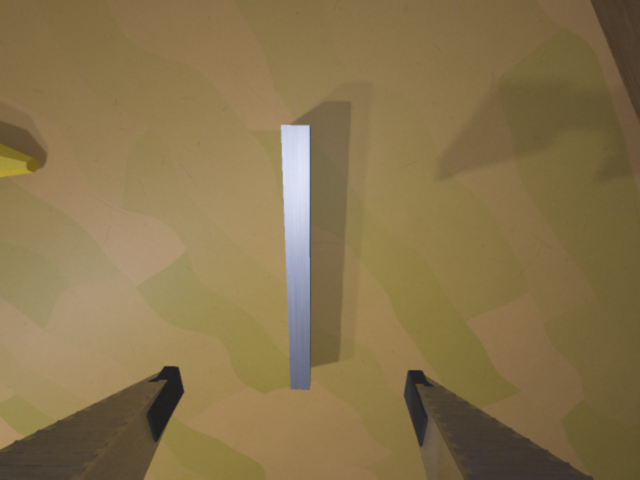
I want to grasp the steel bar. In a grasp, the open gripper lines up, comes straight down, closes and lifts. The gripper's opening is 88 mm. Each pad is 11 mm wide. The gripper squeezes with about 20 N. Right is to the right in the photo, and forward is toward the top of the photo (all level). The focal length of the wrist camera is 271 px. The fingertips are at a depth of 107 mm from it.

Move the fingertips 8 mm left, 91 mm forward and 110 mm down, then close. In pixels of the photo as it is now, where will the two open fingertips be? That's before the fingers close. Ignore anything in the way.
(226, 135) and (360, 137)

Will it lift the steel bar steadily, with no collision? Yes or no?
No

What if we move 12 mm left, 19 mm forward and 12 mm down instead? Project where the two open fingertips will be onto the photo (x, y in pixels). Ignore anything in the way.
(158, 319) and (372, 322)

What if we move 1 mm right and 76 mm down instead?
(240, 282) and (374, 284)
